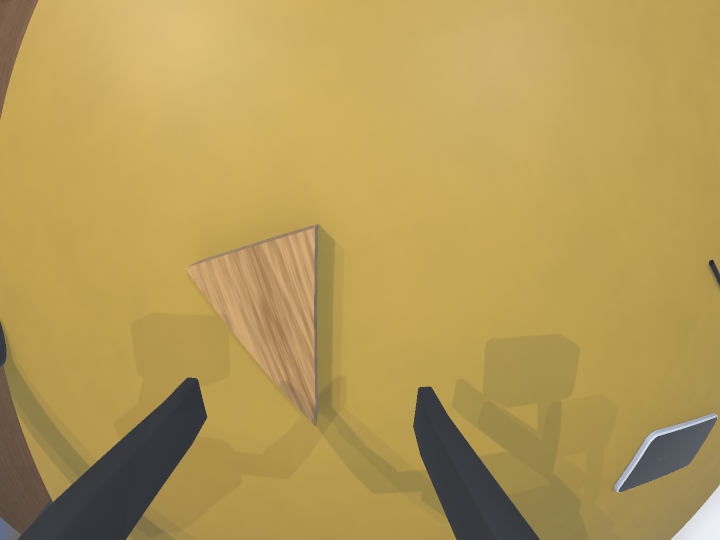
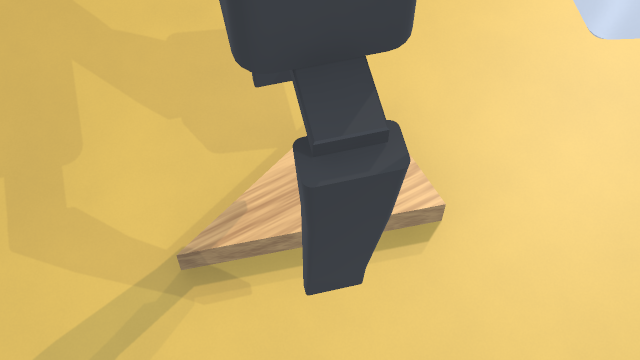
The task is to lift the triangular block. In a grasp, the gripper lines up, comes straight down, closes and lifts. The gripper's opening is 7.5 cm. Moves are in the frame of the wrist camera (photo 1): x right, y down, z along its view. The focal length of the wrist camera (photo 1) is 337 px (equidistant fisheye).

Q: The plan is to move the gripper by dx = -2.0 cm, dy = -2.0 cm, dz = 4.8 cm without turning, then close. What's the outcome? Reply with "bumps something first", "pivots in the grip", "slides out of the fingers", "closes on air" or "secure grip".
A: secure grip

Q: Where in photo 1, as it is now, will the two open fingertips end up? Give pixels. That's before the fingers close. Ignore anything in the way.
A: (205, 322) and (356, 328)

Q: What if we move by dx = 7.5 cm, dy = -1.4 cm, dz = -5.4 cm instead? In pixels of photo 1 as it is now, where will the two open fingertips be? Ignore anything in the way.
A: (467, 452) and (702, 390)

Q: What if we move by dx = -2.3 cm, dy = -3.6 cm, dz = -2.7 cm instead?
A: (94, 303) and (341, 315)
